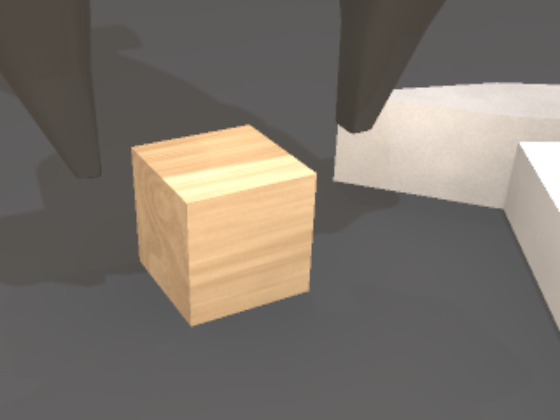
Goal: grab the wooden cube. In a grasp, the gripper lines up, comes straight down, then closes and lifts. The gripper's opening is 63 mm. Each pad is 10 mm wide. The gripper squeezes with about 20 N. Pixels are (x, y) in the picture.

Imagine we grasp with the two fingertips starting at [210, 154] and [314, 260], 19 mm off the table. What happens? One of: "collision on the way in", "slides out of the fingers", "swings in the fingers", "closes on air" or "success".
success
